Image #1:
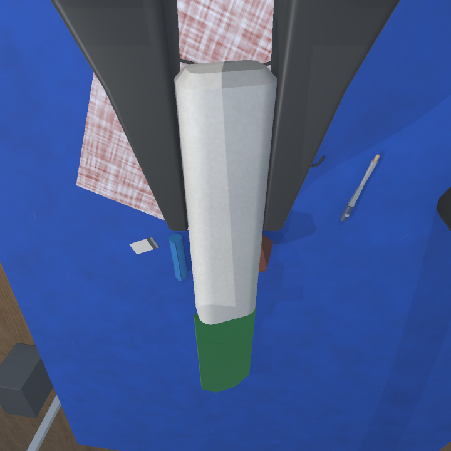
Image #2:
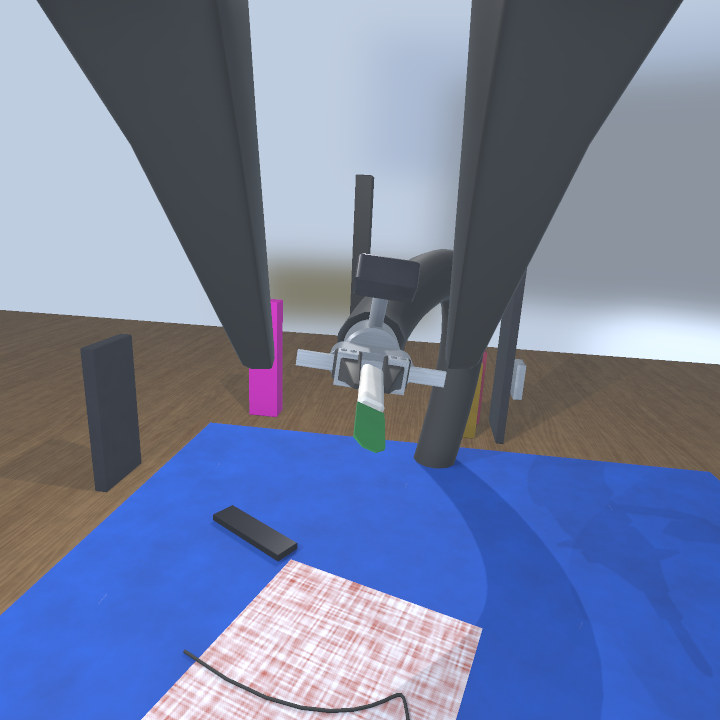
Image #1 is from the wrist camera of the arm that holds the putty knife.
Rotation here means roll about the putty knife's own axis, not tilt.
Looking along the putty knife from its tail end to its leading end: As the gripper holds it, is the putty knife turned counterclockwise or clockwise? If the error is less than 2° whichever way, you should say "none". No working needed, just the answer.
counterclockwise

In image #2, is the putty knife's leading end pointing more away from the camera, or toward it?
toward

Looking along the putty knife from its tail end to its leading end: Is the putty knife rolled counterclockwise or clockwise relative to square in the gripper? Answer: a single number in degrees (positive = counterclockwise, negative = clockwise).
17

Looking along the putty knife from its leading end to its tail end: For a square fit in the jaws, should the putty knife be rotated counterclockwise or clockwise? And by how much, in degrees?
counterclockwise, 17°

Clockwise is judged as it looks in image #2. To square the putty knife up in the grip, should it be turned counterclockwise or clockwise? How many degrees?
counterclockwise, 17°
